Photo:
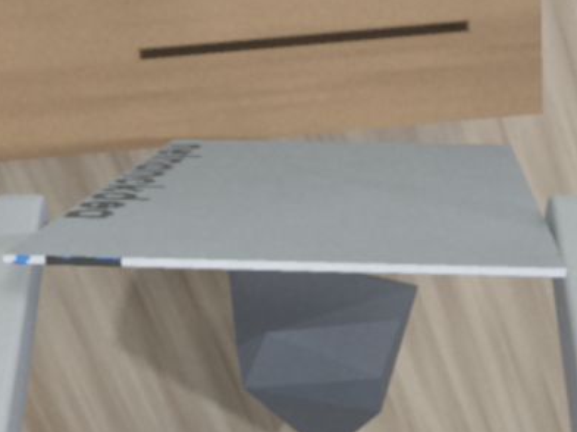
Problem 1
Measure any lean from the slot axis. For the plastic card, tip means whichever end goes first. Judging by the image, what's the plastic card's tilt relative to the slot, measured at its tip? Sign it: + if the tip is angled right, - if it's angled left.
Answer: 9°
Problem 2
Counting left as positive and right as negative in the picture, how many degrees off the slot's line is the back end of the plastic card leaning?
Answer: 9°
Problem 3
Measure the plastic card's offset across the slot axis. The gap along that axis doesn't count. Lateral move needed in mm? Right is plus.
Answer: -5.0 mm
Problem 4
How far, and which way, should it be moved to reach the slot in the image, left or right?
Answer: 5.0 mm left
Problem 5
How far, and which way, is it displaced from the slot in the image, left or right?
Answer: 5.0 mm right
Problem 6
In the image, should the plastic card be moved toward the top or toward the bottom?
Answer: Top
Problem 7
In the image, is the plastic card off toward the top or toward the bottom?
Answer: Bottom
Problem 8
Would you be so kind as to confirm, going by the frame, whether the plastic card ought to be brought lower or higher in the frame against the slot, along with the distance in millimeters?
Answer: Higher, 14.7 mm
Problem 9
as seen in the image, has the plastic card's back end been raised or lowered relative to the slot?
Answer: it's been raised.
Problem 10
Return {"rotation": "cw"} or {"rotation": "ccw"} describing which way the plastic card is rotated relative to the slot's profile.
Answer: {"rotation": "cw"}
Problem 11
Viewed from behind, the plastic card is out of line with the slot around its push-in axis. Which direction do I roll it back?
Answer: Counterclockwise
